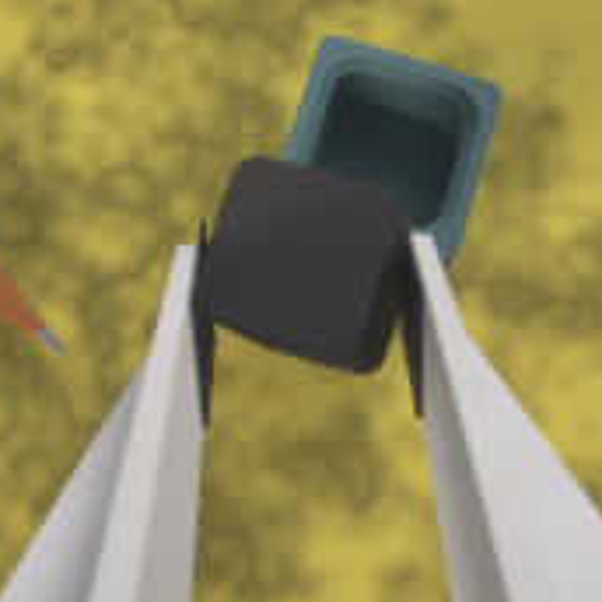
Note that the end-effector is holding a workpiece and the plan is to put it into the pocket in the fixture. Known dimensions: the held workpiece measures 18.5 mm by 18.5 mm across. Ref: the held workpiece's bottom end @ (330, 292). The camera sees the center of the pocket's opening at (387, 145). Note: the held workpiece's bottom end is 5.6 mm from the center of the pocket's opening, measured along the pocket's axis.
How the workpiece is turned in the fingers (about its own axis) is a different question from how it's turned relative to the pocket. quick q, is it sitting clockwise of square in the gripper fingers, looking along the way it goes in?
yes

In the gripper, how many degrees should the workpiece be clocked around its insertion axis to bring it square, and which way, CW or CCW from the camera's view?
20° CCW

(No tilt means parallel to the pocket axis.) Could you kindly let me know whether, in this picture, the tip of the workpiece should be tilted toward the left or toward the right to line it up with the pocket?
The tip should be tilted toward the left.

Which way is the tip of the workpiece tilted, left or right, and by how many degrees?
Right, 9 degrees

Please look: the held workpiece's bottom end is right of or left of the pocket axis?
Left

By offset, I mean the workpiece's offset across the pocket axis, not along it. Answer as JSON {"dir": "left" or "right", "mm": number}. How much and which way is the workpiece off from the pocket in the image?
{"dir": "left", "mm": 7.9}

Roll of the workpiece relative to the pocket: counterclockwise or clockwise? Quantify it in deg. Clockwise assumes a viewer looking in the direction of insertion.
0°

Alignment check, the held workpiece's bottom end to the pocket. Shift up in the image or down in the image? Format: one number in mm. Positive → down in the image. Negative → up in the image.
-20.9

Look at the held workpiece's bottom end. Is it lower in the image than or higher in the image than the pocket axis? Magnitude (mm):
Lower, 20.9 mm

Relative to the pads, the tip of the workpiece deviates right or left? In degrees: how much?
Right, 8°
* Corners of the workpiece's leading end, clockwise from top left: (283, 205), (420, 242), (379, 382), (241, 341)
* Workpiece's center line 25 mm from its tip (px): (300, 259)
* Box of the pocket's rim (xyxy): [298, 60, 474, 233]
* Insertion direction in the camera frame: [0.00, 0.20, 0.98]
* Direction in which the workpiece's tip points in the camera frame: [0.15, 0.20, 0.97]
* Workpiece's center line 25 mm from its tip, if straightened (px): (335, 259)
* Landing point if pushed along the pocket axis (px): (330, 298)
